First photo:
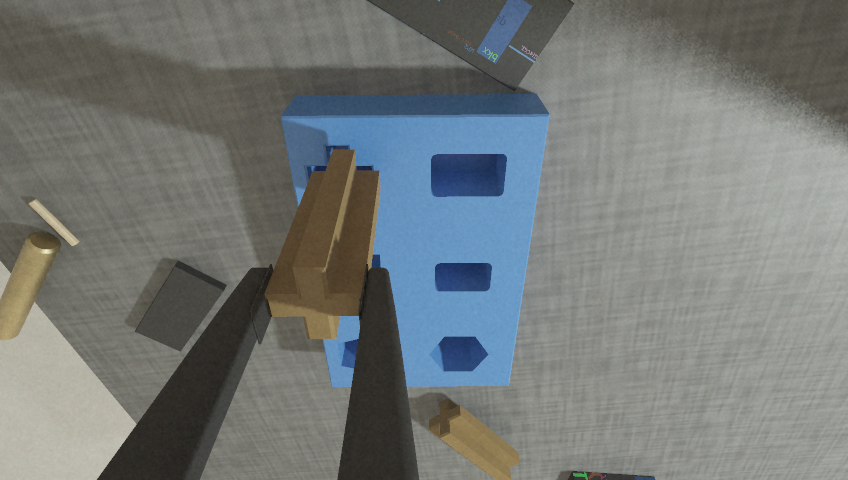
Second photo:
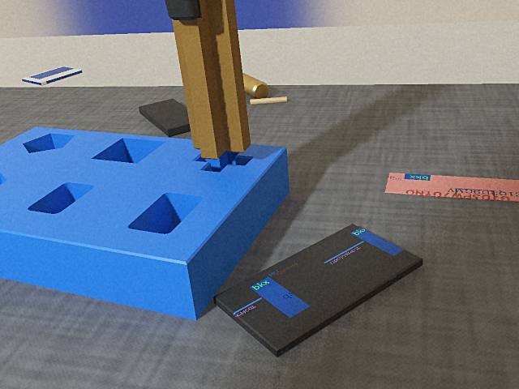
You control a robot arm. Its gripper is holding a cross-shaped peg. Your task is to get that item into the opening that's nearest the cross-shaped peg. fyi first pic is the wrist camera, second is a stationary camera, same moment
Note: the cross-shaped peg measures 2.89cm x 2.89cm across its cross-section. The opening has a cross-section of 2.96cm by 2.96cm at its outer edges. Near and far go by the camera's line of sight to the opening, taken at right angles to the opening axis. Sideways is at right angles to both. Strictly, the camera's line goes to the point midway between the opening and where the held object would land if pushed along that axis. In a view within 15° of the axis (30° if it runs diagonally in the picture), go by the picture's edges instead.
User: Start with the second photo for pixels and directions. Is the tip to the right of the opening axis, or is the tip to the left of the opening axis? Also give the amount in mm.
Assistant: right, 0.5 mm
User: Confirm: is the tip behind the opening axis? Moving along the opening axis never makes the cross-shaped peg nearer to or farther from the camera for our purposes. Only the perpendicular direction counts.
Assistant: no
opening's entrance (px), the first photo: x=339, y=176
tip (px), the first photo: x=347, y=178
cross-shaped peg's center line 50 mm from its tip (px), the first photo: x=330, y=245
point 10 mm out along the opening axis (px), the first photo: x=336, y=187
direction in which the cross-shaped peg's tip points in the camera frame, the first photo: [-0.02, -0.58, 0.82]
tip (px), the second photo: x=222, y=148
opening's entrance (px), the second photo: x=222, y=158
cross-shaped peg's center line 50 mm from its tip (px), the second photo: x=208, y=53
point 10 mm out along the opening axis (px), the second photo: x=220, y=141
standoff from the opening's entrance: 8.4 mm
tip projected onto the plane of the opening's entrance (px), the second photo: x=224, y=162
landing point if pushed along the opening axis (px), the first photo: x=349, y=170
